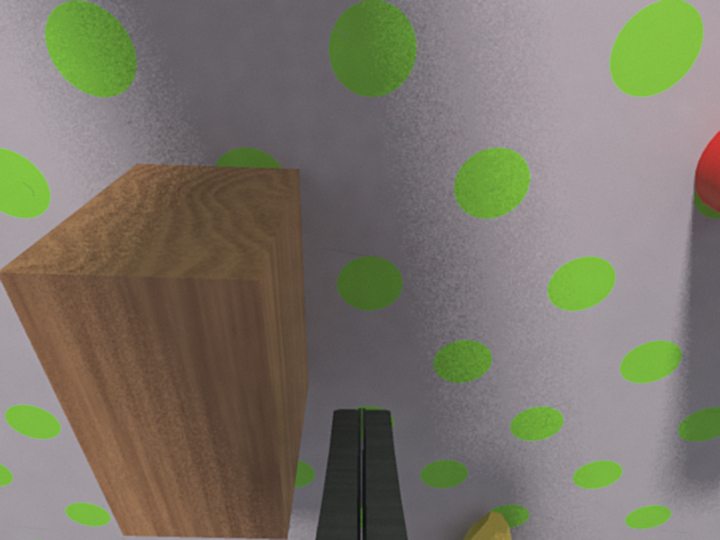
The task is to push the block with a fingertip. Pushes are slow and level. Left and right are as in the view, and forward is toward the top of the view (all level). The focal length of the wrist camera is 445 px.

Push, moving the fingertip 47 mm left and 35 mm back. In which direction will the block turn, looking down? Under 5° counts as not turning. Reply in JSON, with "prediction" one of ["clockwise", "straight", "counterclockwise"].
{"prediction": "clockwise"}

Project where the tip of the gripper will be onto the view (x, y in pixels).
[205, 492]

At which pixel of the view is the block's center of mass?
[212, 350]

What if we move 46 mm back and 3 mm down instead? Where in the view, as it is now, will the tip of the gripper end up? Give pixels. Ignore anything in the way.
[361, 503]
